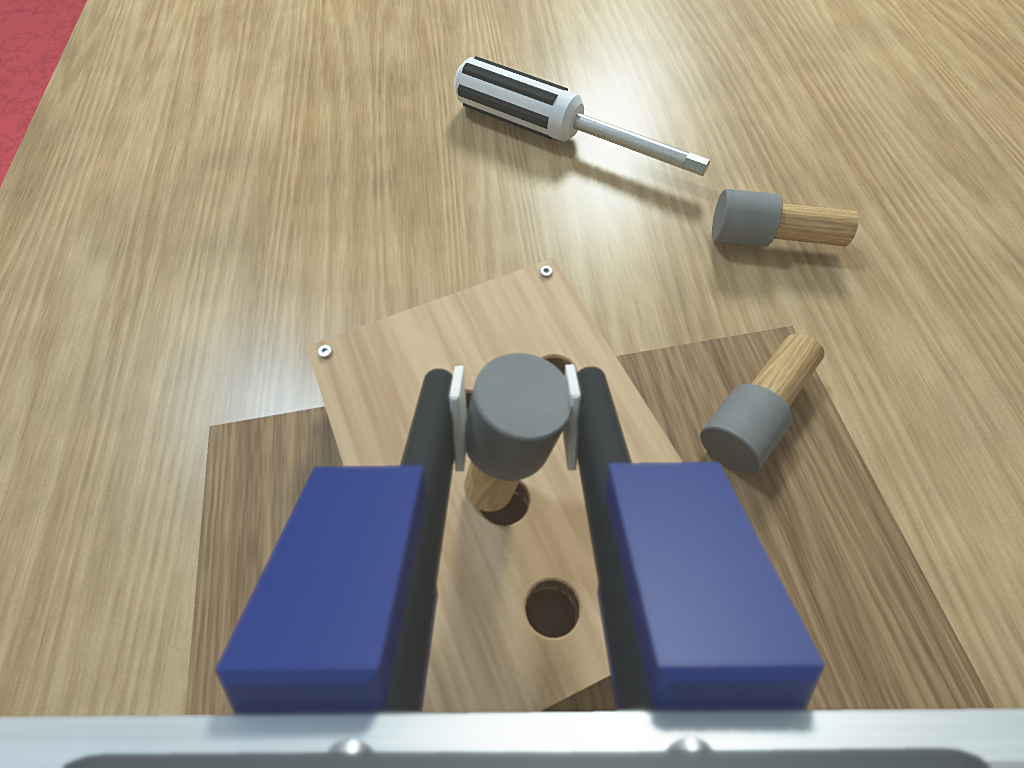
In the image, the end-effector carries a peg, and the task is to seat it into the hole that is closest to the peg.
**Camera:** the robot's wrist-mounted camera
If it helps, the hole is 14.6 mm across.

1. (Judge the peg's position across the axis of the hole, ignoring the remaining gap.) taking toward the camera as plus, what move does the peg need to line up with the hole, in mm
+3.7 mm
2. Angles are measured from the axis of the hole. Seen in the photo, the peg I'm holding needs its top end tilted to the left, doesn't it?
Yes
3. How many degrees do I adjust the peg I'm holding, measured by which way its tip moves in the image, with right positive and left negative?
12°
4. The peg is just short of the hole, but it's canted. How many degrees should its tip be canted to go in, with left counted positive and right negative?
-12°
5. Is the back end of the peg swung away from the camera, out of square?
Yes
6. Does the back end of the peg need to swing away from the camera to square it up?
No
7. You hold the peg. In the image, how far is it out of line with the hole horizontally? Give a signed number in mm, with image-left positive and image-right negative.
+4.0 mm
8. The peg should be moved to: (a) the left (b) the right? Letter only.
b
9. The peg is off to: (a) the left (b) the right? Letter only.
a
